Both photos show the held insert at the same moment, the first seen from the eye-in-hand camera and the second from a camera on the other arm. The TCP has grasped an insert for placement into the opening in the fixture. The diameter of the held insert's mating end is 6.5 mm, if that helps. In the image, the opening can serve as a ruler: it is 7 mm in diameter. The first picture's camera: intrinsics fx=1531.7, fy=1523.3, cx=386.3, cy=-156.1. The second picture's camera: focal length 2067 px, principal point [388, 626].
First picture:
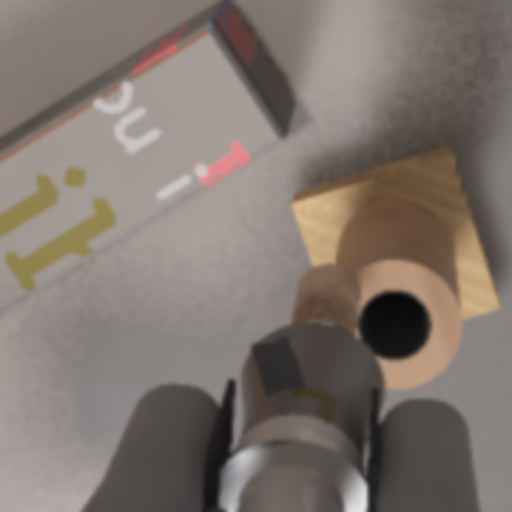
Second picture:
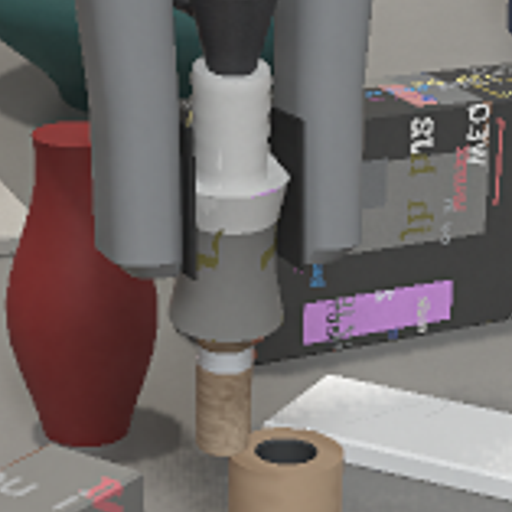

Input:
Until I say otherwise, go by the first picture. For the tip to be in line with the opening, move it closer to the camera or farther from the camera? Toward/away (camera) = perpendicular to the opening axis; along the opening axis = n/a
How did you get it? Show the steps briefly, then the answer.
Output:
The first picture: tip at [329, 291], opening at [394, 325]
The second picture: tip at [222, 442], opening at [286, 451]
Let g be the gap along the axis, d the offset away from the first picture's camera, and s the offset to the right in the first picture
s ≈ -6.9 mm
In the first picture it looks -3.2 mm out along the axis: 0.39 g + 0.92 d + 0.05 s = -3.2
In the second picture it looks 0.8 mm out along the axis: 0.91 g - 0.39 d + 0.15 s = 0.8
Solving: g = 0.6 mm, d = -3.3 mm
So: Farther
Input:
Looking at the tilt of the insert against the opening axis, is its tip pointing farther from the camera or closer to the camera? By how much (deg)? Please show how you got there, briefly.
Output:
If it were straight, the insert would be seen about 22° from end-on
It's seen about 30° from end-on
Its rear end leans 30 - 22 = 8° farther from the camera, so its tip points closer to the camera
So: Closer, 8°
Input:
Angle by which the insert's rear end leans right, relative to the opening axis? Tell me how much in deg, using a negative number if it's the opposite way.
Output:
-2
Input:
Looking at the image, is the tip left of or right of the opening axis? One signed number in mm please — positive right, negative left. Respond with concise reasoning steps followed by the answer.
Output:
Tip at [329, 291], opening at [394, 325]
Gap along the axis ≈ 0.6 mm
Pushed straight in, it lands at [330, 288]
Its miss has a component of 67.1 px left
Scale that way ≈ 9.69 px/mm
Offset = 67.1 / 9.69 = 6.9 mm
So: -6.9
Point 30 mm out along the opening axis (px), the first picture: [391, 469]
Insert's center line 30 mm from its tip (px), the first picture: [297, 472]
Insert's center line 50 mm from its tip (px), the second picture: [232, 40]
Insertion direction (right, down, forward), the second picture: [-0.04, 0.87, 0.49]
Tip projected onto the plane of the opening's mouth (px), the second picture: [222, 447]
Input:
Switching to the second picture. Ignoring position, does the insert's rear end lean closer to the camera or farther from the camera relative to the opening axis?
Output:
Closer
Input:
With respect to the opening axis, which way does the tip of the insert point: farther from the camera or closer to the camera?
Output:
Farther
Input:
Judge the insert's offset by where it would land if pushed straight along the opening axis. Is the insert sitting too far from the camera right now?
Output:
Yes
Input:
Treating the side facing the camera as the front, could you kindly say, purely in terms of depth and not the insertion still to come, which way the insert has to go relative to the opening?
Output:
Toward the front
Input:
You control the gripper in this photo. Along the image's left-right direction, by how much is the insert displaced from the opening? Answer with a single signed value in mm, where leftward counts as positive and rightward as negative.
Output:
+7.7 mm
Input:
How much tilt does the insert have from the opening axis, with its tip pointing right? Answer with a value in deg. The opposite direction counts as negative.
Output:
-1
